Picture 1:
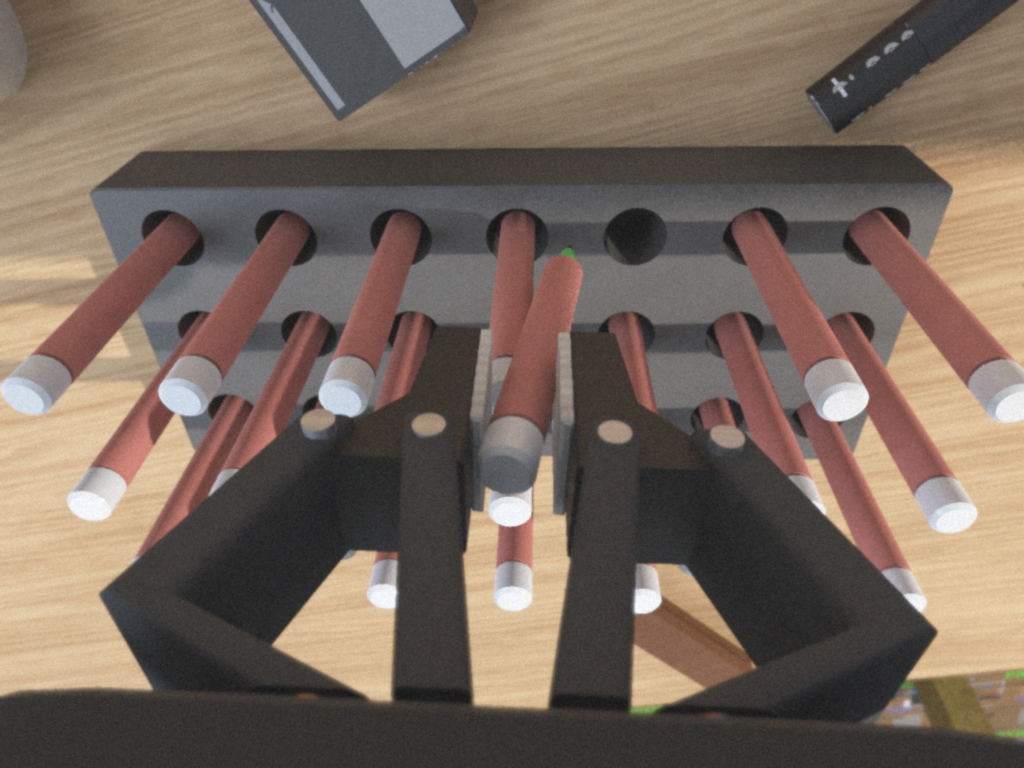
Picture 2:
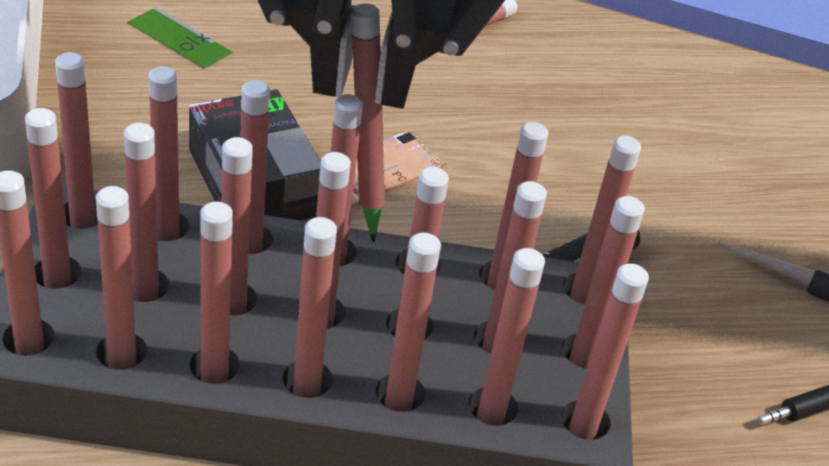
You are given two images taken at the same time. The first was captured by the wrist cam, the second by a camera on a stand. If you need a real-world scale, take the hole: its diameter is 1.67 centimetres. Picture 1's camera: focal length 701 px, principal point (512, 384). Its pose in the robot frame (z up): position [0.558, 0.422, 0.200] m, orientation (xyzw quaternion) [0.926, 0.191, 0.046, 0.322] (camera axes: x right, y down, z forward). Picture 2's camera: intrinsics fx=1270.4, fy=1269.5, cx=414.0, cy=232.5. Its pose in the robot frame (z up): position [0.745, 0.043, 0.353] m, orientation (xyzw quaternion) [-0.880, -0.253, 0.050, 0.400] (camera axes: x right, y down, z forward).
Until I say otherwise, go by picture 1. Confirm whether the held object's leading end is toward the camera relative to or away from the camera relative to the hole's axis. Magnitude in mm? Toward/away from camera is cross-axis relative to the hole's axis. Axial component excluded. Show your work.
Picture 1: leading end at (570, 246), hole at (635, 237)
Picture 2: leading end at (373, 241), hole at (417, 263)
Let g be the gap along the axis, d the offset away from picture 1's camera, and s the offset to the right in picture 1
s ≈ -16.9 mm
In picture 1 it looks -1.9 mm out along the axis: 0.45 g + 0.89 d + 0.09 s = -1.9
In picture 2 it looks 5.1 mm out along the axis: 0.72 g - 0.68 d + 0.14 s = 5.1
Solving: g = 6.7 mm, d = -3.8 mm
Final answer: Toward, 3.8 mm
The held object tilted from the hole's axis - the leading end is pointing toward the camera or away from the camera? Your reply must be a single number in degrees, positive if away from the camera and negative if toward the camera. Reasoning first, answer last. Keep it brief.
Leading end at (570, 246)
50 mm back along its center line: (544, 336)
If it were straight, that would be at (577, 361)
The difference has a component of 27.1 px toward the camera
At about 4.13 px/mm, that's 27.1 / 4.13 = 6.6 mm
Its tail end leans asin(6.6 / 50) = 8° that way, so its leading end points away from the camera
Final answer: 8
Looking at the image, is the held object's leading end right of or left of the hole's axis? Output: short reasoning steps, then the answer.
Leading end at (570, 246), hole at (635, 237)
Gap along the axis ≈ 6.8 mm
Pushed straight in, it lands at (569, 235)
Its miss has a component of 64.6 px left
Scale that way ≈ 3.83 px/mm
Offset = 64.6 / 3.83 = 16.9 mm
Final answer: Left
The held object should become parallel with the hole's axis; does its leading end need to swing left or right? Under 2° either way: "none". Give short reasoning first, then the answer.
Leading end at (570, 246)
50 mm back along its center line: (544, 336)
If it were straight, that would be at (577, 361)
The difference has a component of 27.8 px left
At about 5.01 px/mm, that's 27.8 / 5.01 = 5.5 mm
Its tail end leans asin(5.5 / 50) = 6° that way, so its leading end points right
Final answer: Left
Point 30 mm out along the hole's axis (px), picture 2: (427, 202)
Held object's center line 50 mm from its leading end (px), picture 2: (369, 124)
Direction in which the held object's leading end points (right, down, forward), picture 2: [0.01, 0.81, 0.59]
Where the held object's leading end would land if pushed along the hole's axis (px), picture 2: (371, 255)
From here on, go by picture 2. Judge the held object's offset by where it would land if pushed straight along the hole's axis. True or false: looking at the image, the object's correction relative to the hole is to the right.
True
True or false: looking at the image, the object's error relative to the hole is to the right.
False
